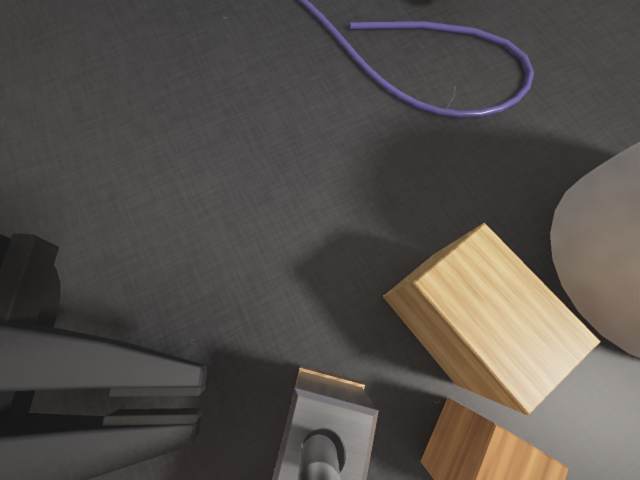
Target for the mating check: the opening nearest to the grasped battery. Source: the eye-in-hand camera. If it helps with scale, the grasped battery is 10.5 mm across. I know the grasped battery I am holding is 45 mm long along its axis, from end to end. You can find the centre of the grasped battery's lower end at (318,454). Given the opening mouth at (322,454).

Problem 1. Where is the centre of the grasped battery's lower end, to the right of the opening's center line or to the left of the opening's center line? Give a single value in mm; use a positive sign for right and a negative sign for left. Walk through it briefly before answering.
Tip at (318,454), opening at (322,454)
Gap along the axis ≈ 2.2 mm
Pushed straight in, it lands at (318,451)
Its miss has a component of 3.7 px left
Scale that way ≈ 3.33 px/mm
Offset = 3.7 / 3.33 = 1.1 mm
=> -1.1
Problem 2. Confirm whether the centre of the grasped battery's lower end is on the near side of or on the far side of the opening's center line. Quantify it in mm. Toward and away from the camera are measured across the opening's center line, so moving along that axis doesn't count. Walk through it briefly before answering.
Tip at (318,454), opening at (322,454)
Gap along the axis ≈ 2.2 mm
Pushed straight in, it lands at (318,451)
Its miss has a component of 2.7 px to the near side
Scale that way ≈ 3.83 px/mm
Offset = 2.7 / 3.83 = 0.7 mm
=> 0.7 mm to the near side
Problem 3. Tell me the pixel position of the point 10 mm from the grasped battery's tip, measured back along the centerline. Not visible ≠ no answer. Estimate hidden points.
(318,469)
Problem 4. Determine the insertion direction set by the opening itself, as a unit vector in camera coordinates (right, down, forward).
[0.00, 0.27, 0.96]
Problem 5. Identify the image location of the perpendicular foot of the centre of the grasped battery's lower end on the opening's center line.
(322,457)
